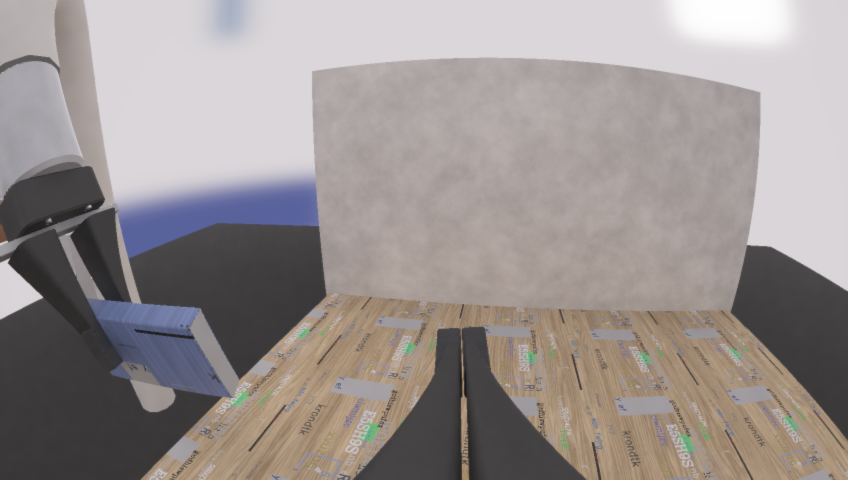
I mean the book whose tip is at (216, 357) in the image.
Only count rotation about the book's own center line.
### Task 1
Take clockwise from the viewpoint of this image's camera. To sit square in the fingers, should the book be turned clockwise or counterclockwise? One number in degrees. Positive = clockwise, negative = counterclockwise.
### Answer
18
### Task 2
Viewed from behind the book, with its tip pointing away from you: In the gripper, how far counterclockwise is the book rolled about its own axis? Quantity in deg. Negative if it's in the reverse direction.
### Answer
-18
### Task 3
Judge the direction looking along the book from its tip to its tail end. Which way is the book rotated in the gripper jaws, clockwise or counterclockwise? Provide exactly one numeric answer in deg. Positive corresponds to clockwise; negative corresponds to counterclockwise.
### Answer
-18
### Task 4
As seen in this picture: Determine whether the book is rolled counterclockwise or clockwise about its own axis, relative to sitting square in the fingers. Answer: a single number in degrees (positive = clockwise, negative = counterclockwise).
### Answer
-18
